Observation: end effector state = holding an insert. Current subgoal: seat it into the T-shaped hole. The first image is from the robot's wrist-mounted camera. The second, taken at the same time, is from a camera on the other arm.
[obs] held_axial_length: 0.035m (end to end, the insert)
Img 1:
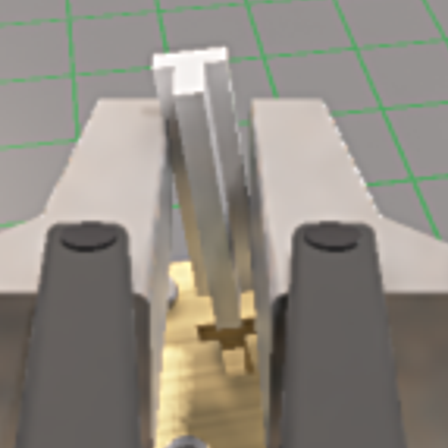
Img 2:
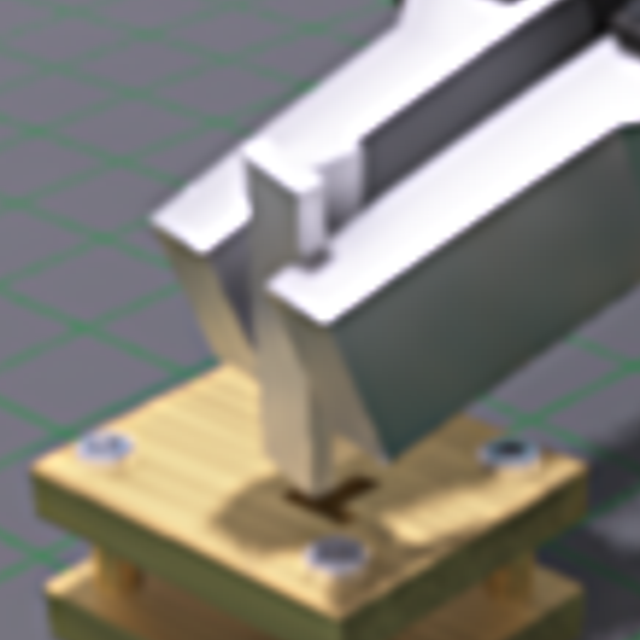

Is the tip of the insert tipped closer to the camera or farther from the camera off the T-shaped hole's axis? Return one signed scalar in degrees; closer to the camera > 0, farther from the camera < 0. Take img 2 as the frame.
-10

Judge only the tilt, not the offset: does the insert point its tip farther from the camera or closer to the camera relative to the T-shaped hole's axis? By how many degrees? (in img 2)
Farther, 10°

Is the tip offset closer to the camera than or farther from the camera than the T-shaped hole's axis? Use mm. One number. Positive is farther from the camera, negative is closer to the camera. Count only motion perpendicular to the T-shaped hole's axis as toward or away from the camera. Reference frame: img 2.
-2.0

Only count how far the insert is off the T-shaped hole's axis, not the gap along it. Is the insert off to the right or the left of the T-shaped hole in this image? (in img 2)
The left

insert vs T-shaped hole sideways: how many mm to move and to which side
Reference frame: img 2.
1.6 mm, right
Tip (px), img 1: [228, 303]
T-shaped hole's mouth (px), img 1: [234, 347]
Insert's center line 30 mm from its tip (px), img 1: [195, 107]
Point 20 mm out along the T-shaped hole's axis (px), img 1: [236, 238]
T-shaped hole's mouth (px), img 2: [340, 495]
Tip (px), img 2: [322, 458]
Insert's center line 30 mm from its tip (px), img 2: [311, 199]
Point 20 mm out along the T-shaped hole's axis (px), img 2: [334, 313]
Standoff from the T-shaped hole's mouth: 5.4 mm
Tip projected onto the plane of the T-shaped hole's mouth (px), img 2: [324, 506]
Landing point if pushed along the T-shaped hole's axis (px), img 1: [228, 331]
